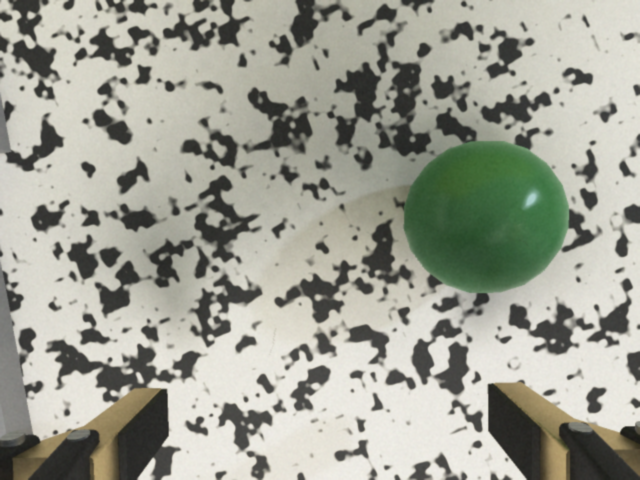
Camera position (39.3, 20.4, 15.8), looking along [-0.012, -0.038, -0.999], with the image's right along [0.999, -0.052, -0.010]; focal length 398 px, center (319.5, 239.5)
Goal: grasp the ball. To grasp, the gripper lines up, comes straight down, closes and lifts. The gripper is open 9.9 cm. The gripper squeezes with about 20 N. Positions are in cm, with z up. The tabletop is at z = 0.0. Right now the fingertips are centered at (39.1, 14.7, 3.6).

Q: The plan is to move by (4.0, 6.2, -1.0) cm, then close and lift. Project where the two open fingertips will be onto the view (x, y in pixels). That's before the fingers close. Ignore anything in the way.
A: (289, 207) and (592, 201)

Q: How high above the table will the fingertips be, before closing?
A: 2.7 cm

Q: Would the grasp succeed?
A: Yes

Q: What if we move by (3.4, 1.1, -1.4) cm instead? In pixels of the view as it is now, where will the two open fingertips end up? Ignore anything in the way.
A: (281, 357) and (570, 352)

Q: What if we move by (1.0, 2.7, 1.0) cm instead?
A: (185, 331) and (534, 325)

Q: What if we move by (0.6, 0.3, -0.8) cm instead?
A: (196, 389) and (495, 384)

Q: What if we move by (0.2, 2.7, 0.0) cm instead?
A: (171, 326) and (492, 320)

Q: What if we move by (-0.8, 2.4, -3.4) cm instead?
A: (178, 312) and (429, 307)
